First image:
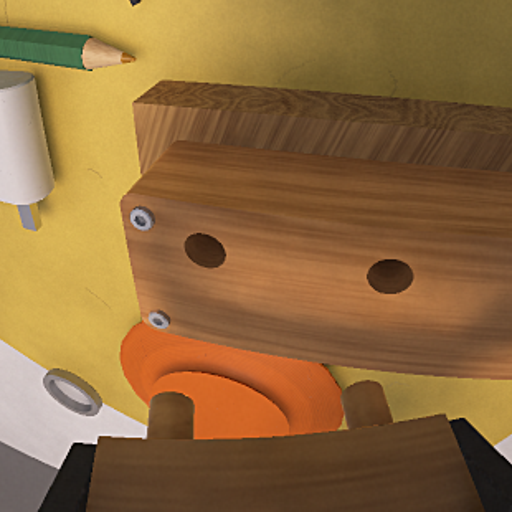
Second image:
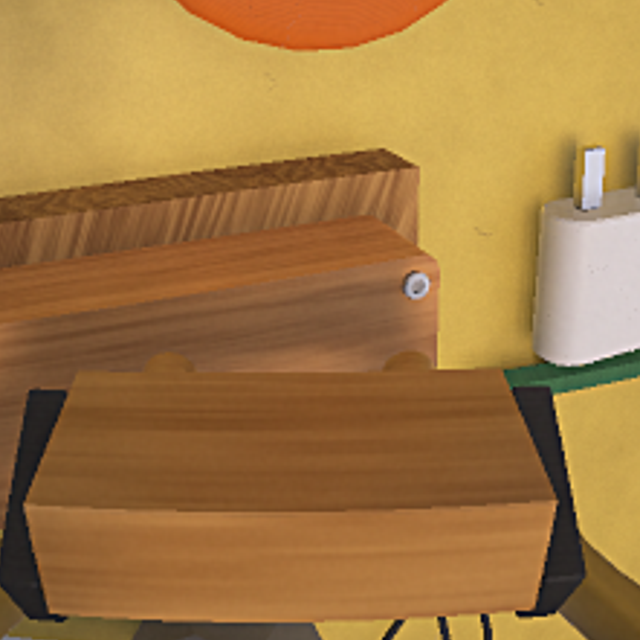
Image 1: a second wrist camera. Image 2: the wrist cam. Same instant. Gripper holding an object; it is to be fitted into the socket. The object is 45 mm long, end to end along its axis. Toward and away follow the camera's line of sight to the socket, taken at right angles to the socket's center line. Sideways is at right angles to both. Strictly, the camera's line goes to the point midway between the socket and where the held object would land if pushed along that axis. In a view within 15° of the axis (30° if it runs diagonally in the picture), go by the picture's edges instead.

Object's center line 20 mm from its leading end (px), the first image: (278, 486)

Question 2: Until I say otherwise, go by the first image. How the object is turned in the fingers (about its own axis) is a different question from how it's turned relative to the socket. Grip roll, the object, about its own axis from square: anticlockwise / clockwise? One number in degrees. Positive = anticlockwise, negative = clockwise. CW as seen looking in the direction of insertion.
0
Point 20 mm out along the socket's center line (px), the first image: (271, 338)

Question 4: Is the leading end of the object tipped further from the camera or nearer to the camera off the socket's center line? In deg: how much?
Further, 5°
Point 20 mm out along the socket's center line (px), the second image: (292, 487)
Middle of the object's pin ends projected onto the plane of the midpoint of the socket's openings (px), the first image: (288, 335)
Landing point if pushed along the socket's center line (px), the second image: (254, 327)
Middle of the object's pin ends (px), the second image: (289, 374)
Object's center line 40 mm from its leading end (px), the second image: (290, 542)

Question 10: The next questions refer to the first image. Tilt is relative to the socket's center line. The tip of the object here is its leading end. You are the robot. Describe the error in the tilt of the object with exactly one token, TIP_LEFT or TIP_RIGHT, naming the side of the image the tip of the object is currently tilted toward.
TIP_LEFT

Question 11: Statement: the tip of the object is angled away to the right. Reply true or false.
false
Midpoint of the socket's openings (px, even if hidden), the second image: (257, 429)

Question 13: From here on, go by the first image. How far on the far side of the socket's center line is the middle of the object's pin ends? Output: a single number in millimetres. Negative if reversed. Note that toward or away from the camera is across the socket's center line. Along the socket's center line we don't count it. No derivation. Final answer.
+21.1
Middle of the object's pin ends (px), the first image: (268, 400)
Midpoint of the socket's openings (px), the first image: (295, 265)
